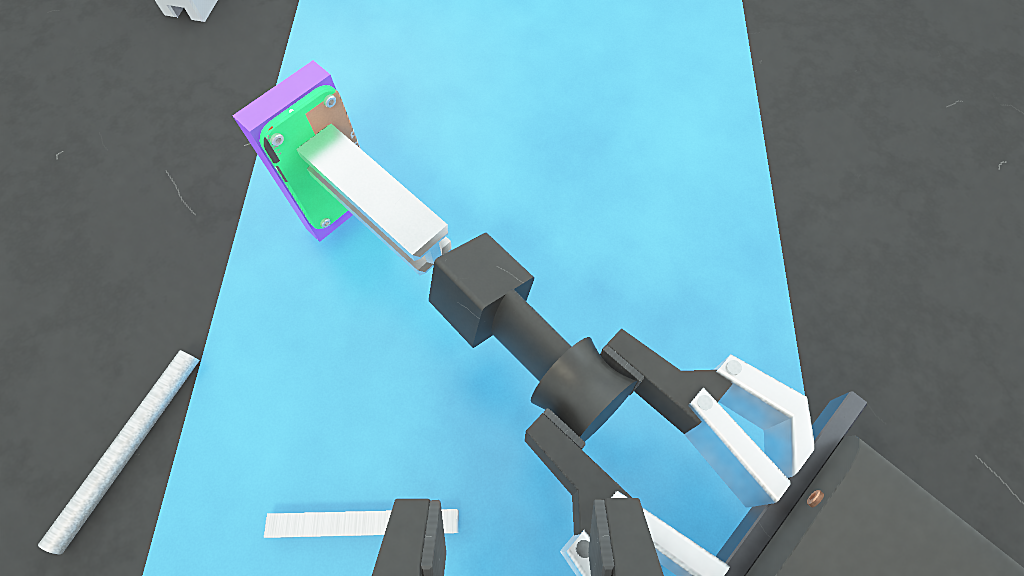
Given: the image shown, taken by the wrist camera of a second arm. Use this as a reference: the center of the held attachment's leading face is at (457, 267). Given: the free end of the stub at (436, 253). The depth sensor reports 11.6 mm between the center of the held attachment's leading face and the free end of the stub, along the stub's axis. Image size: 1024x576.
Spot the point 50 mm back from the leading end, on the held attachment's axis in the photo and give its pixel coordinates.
(553, 363)
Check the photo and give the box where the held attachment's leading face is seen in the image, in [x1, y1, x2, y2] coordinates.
[427, 230, 487, 302]
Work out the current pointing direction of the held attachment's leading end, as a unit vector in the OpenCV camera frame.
[-0.67, -0.65, 0.35]
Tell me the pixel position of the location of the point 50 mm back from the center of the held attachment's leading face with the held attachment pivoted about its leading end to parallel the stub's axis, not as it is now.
(560, 359)
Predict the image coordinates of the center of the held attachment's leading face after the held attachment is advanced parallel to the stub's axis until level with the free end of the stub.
(435, 247)
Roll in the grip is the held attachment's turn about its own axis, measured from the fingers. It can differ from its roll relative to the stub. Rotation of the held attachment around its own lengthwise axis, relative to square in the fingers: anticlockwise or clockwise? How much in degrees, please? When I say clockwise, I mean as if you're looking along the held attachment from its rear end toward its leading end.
Clockwise, 18.9 degrees
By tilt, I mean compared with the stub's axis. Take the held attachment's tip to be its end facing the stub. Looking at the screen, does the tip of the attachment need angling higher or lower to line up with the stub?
Lower
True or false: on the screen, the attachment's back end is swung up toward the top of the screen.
False
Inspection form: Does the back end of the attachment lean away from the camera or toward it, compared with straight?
The back end leans 4.3° toward the camera.
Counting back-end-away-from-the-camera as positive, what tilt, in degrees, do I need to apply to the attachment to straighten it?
4.3 degrees
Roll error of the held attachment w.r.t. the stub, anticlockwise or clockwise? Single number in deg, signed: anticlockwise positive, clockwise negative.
-18.8
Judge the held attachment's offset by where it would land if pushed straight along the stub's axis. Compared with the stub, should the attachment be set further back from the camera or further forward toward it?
Further back
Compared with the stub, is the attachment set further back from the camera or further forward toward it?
Further forward
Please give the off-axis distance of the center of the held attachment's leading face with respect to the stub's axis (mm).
4.7 mm
